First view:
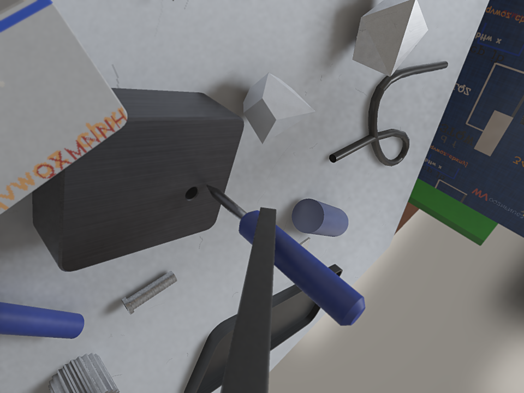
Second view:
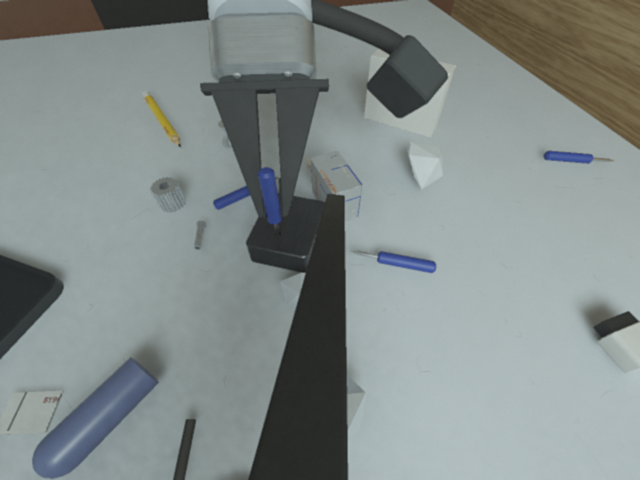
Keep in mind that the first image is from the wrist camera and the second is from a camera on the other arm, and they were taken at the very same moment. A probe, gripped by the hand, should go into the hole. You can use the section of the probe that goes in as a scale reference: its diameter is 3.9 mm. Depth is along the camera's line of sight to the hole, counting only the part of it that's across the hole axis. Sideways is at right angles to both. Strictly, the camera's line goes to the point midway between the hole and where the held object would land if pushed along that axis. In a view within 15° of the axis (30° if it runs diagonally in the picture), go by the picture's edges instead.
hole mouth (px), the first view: [192, 193]
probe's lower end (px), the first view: [206, 185]
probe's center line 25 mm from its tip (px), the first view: [249, 222]
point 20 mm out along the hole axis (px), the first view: [225, 224]
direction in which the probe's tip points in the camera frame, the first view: [-0.68, -0.54, 0.50]
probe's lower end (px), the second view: [278, 239]
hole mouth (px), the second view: [277, 233]
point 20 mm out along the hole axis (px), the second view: [274, 217]
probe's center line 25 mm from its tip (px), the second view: [274, 219]
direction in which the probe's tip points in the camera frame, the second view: [0.00, 0.61, 0.79]
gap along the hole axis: 0.1 mm
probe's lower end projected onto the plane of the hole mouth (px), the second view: [278, 239]
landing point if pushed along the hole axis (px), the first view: [206, 185]
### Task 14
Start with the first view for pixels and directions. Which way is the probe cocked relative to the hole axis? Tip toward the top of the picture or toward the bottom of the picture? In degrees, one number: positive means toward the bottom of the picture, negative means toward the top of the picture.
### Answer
0
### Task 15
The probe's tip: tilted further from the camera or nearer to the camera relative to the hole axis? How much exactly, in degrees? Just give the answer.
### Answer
0 degrees
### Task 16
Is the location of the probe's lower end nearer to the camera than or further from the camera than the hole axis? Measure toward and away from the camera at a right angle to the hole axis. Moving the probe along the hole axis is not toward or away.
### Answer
further
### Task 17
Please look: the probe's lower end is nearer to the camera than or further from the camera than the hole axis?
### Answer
further
